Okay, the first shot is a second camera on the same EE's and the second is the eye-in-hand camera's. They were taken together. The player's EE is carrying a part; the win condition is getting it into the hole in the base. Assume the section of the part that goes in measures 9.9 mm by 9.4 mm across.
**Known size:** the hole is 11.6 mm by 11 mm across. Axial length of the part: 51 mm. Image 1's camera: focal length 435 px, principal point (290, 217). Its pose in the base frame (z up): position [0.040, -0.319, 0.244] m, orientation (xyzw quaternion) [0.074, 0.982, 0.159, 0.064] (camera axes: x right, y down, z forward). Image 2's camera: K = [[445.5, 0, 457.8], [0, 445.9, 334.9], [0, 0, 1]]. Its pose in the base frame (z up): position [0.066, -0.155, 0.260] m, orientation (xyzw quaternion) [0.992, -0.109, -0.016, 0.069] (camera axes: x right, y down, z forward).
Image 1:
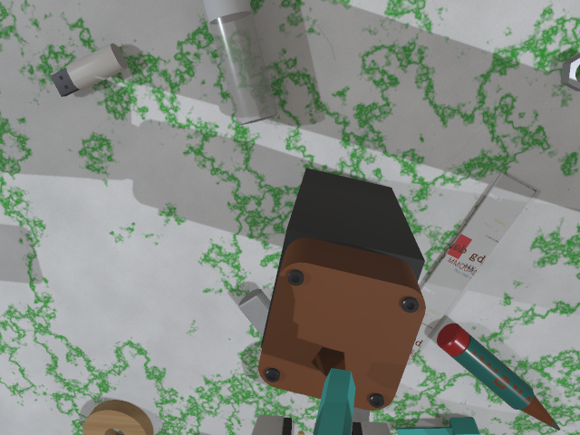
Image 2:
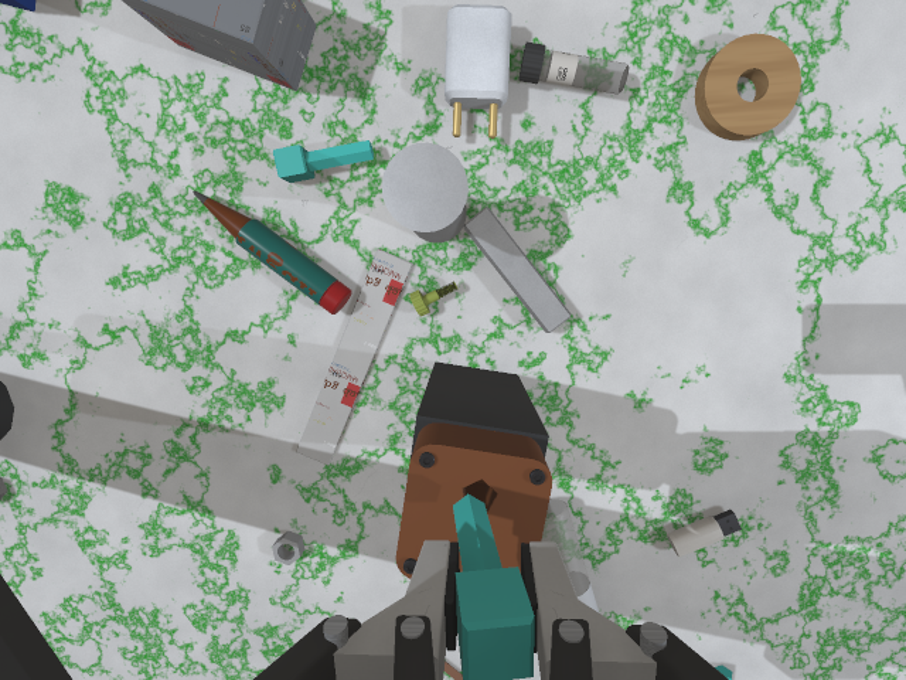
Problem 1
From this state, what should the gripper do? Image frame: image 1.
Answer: Tilt the part's rear end 6° to the right and 3° further from the camera, pivoting on its tip. Turn it 10° clockwise, as seen from its rear end. Move the part 3.4 mm to the left and 0.6 mm nearer to the camera. Then guide it straight in.
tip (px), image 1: (340, 381)
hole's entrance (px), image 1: (329, 362)
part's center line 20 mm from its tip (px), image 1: (332, 426)
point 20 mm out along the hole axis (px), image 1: (328, 405)
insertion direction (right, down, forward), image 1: [0.10, -0.32, 0.94]
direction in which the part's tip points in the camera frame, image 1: [0.21, -0.27, 0.94]
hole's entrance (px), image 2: (479, 496)
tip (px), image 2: (468, 509)
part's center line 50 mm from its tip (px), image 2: (498, 649)
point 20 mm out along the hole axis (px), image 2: (481, 531)
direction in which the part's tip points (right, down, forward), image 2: [-0.10, -0.19, 0.98]
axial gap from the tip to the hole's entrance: 8.4 mm
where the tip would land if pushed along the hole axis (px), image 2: (468, 495)
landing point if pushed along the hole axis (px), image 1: (340, 364)
